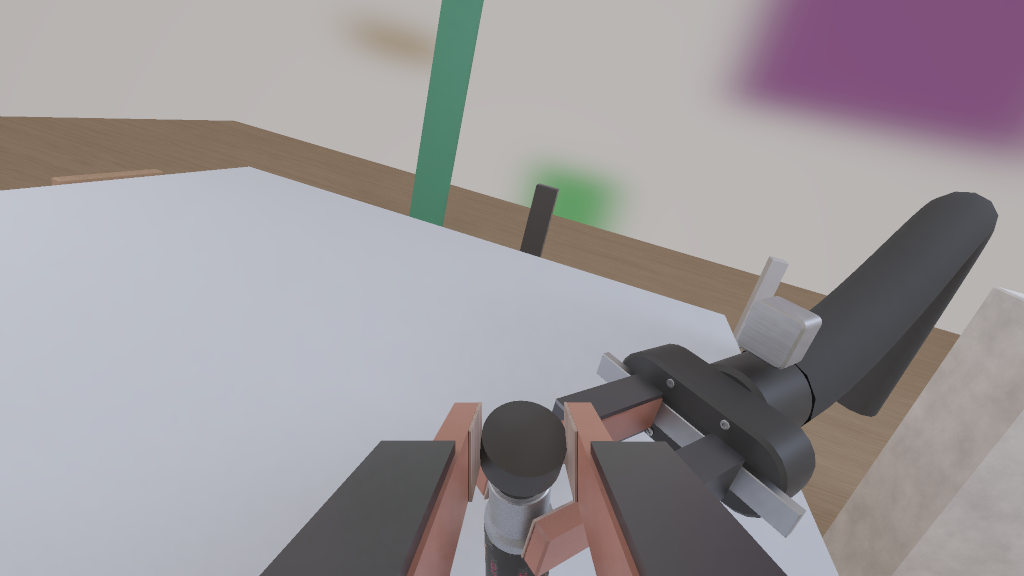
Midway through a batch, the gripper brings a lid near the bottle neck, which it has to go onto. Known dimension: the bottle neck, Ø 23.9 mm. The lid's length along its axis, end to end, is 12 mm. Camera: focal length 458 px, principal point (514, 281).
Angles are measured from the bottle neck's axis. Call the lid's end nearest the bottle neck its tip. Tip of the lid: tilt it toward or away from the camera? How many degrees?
Toward, 7°
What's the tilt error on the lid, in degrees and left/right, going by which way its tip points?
6° left
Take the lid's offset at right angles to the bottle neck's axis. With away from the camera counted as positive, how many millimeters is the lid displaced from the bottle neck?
-6 mm
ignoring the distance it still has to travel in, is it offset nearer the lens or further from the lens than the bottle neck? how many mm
nearer the lens, 6 mm
